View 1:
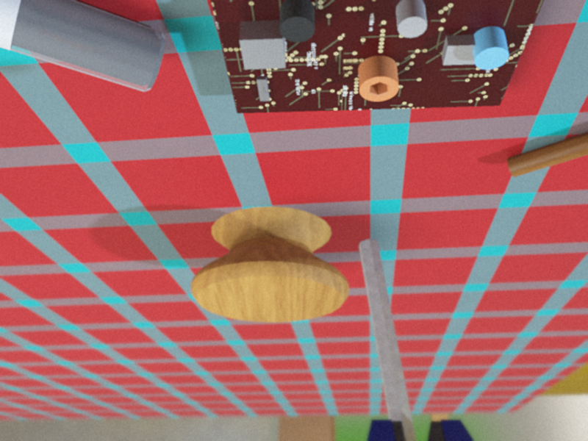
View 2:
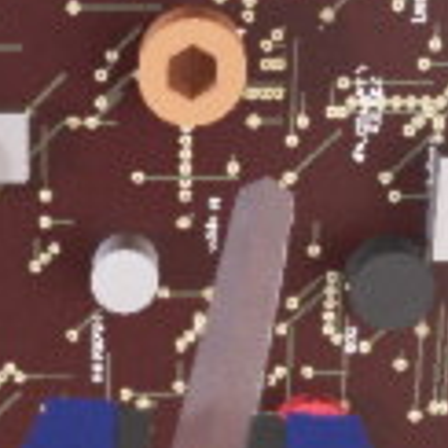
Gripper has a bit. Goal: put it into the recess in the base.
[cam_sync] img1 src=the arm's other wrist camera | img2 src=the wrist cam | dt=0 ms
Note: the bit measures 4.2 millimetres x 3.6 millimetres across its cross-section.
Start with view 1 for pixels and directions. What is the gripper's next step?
Swing the bit's tail end 6 deg to the left and 2 deg further from the camera, pivoting on its tip. Roll it 3 deg anticlockwise, as seen from its tail end. Shift the bit 4.4 mm to the right and 0.7 mm further from the camera. Then slide it straight in.
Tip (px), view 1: (368, 242)
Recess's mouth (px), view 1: (379, 89)
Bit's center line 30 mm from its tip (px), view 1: (395, 393)
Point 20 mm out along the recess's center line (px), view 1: (384, 164)
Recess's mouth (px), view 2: (192, 73)
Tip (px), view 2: (265, 205)
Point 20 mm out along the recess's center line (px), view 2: (194, 132)
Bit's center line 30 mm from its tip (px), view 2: (224, 391)
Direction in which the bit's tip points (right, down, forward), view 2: [0.23, -0.46, 0.86]
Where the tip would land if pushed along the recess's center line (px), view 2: (246, 76)
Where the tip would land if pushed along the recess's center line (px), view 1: (359, 89)
